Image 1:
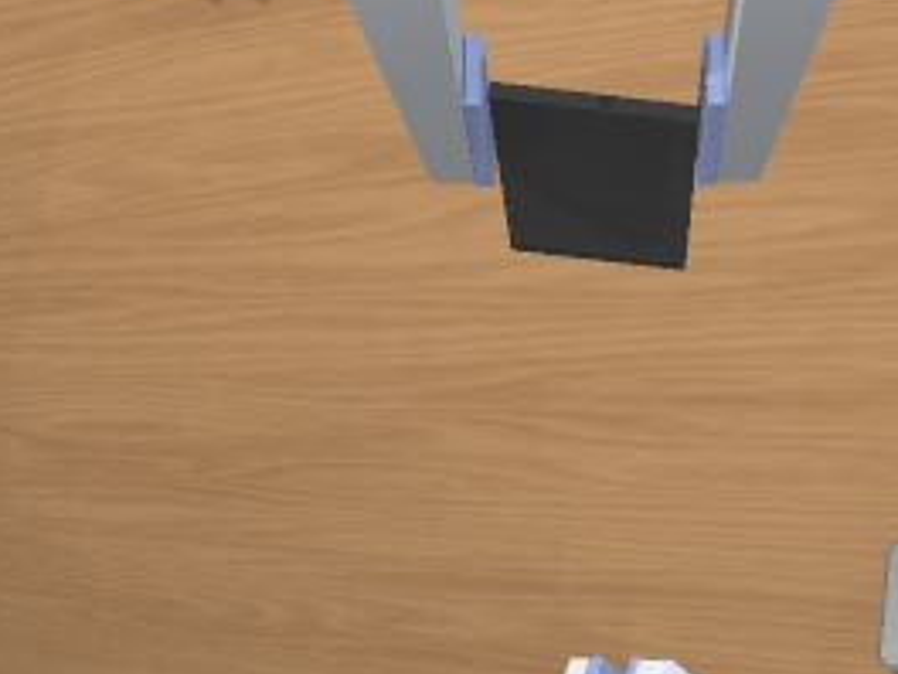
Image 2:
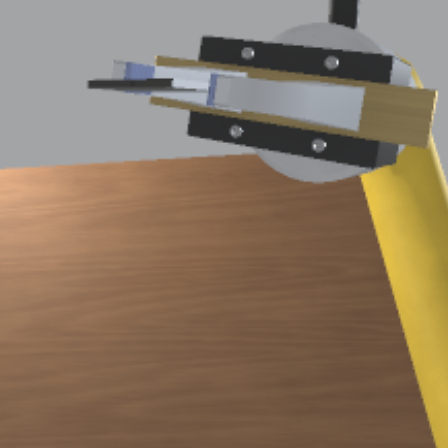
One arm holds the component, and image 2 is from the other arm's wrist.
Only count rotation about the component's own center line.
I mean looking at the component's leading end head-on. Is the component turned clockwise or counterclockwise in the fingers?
Counterclockwise
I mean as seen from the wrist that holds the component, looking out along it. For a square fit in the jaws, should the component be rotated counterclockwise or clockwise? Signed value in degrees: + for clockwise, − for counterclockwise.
-8.3
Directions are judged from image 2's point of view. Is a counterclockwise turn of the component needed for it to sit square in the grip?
No
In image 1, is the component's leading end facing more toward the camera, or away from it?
Away
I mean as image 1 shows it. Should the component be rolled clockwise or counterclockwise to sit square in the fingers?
Counterclockwise
